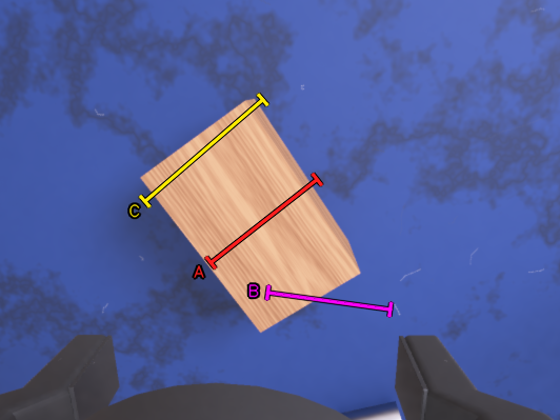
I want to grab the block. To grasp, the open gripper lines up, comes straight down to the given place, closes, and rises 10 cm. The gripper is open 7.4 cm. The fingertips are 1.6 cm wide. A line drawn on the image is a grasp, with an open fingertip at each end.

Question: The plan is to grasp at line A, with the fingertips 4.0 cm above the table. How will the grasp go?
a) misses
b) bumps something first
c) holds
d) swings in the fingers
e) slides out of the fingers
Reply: c
